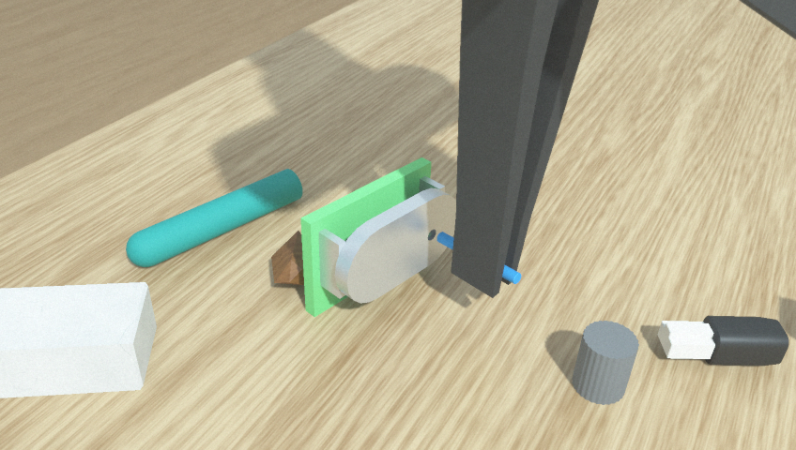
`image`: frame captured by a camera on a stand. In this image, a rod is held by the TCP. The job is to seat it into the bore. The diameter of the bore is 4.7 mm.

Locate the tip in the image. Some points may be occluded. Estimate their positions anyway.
(440, 236)
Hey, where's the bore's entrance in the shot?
(431, 234)
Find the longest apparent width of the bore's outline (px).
13
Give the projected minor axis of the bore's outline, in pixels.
6
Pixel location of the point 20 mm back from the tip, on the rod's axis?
(481, 259)
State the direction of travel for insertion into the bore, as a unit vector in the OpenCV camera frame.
[-0.72, -0.42, 0.56]
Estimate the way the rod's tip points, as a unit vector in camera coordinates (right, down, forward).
[-0.68, -0.38, 0.63]
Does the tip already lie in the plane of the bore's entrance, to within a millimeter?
no
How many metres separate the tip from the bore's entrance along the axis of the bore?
0.0043 m
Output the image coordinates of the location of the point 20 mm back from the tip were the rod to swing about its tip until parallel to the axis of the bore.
(483, 261)
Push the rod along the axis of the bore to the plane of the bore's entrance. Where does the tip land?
(431, 231)
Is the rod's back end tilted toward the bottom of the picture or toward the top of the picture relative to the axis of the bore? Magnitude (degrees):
1 degree up
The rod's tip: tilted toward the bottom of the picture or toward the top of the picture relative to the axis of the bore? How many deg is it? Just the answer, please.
1 degree down
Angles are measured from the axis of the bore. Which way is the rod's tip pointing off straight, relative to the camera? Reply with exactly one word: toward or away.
away
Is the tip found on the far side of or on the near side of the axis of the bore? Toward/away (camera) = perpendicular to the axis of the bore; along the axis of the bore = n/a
near side
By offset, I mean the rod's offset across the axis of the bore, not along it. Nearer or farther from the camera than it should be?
nearer
